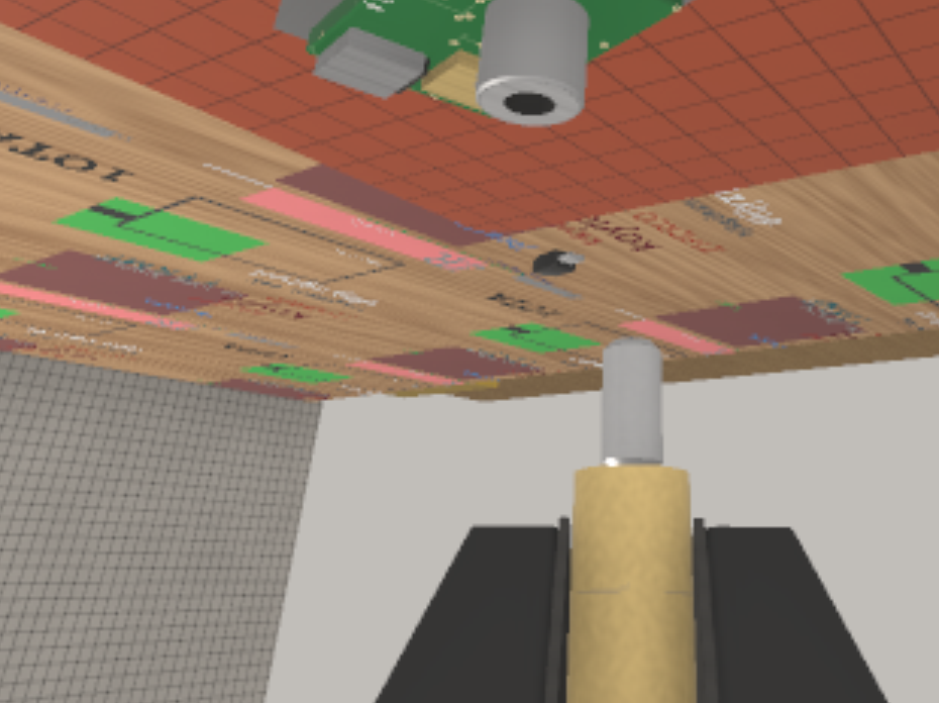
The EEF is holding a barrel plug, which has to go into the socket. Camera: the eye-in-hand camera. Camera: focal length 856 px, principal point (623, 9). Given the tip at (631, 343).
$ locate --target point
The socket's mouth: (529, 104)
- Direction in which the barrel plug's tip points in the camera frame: [0.01, -0.81, 0.59]
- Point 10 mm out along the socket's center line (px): (522, 184)
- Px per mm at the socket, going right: 8.5
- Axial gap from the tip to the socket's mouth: 2.79 cm
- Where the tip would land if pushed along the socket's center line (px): (635, 82)
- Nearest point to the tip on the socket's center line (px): (507, 352)
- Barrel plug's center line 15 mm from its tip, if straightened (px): (628, 527)

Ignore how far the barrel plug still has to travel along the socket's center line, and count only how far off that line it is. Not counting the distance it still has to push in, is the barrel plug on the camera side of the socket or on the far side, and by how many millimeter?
On the camera side, 6.8 mm.
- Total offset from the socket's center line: 1.39 cm
